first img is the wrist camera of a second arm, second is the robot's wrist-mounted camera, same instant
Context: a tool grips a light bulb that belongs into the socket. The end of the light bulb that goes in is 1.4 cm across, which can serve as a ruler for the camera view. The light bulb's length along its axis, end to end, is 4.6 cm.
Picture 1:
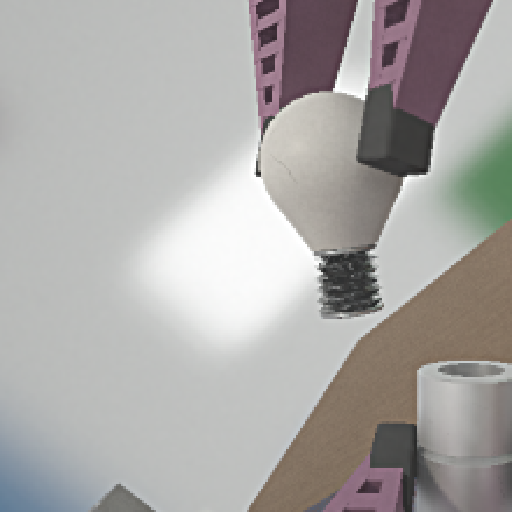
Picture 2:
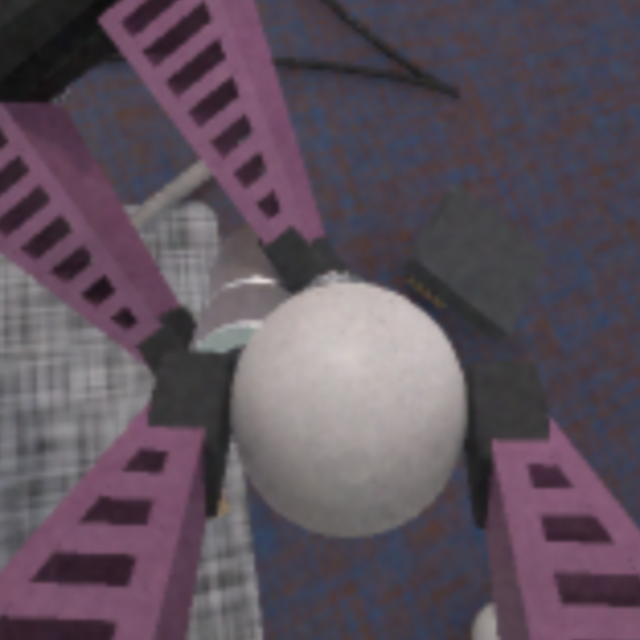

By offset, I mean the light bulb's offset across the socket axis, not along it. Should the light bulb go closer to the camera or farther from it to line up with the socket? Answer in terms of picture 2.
Farther
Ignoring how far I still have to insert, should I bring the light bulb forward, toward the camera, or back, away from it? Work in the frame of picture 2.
I should bring it back.
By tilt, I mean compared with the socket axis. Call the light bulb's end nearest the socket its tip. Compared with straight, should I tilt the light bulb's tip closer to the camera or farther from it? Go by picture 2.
Closer to the camera.
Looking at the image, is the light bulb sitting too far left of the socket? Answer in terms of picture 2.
No
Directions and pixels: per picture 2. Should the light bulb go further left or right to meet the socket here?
left
